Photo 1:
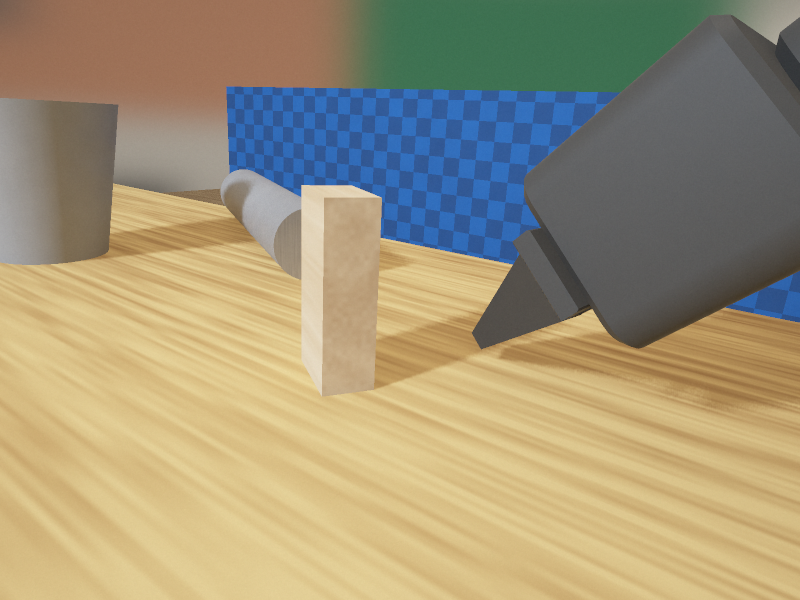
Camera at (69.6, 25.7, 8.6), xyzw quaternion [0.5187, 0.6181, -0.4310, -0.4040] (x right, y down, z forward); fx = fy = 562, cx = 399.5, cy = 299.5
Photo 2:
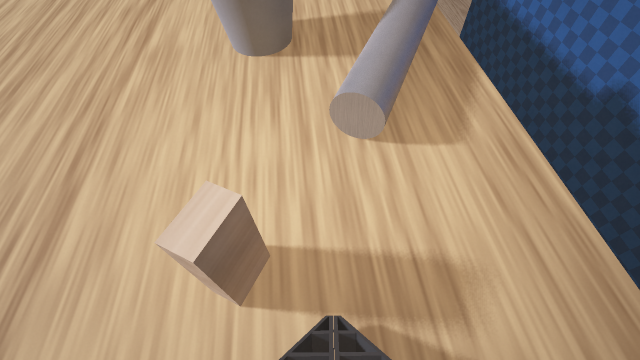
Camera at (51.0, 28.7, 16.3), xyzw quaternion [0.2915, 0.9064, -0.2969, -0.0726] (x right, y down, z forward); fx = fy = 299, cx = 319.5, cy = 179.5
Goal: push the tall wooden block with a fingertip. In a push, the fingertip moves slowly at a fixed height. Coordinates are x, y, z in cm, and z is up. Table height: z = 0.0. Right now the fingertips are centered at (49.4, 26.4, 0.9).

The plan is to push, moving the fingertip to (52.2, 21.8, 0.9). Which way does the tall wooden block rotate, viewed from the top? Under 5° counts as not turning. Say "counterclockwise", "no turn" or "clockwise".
clockwise

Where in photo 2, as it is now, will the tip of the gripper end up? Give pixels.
(236, 275)

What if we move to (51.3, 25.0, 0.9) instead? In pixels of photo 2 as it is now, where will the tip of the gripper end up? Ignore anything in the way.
(282, 319)
